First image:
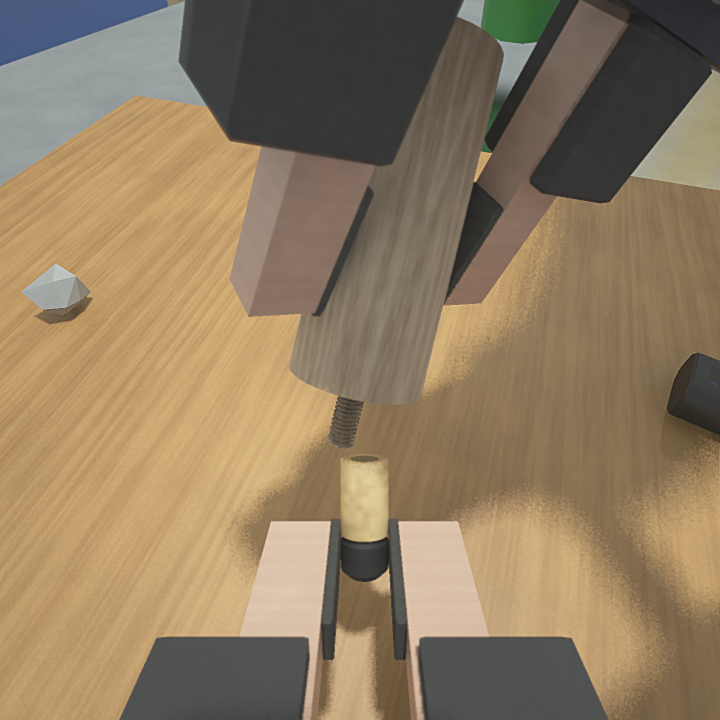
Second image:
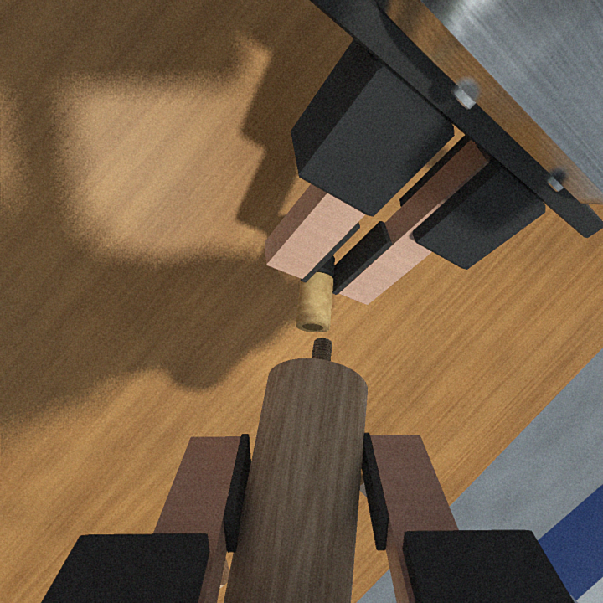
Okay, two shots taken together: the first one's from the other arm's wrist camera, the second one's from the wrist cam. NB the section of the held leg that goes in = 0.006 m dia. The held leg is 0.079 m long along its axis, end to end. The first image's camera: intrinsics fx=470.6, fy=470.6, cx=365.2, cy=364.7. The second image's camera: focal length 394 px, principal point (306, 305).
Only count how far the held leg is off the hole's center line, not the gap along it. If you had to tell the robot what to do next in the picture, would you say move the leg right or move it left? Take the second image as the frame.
I'd say move it left.
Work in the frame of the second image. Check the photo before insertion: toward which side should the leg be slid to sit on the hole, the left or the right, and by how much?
The left, 4 mm
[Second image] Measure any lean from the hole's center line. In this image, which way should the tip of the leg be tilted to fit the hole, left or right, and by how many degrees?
Left, 3 degrees
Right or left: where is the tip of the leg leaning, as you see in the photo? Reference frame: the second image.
right
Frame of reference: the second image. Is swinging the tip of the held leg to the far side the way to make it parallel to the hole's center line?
No
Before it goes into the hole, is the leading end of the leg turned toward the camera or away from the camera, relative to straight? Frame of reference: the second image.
away
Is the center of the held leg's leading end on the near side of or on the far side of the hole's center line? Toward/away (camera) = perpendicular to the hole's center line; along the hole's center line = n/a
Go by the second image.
Far side
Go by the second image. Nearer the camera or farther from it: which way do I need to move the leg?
Nearer the camera.
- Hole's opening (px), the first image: (364, 458)
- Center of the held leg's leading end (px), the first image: (340, 442)
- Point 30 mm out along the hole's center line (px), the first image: (364, 320)
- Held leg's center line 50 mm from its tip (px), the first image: (395, 210)
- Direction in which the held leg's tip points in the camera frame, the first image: [-0.23, 0.94, 0.24]
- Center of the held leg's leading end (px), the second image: (323, 342)
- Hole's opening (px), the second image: (312, 327)
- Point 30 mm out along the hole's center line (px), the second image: (303, 430)
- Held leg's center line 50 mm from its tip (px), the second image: (298, 521)
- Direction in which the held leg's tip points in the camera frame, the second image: [0.14, -0.76, 0.64]
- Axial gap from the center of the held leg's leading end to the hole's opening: 3 mm
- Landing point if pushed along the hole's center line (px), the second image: (324, 332)
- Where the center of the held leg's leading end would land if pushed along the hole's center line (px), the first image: (340, 457)
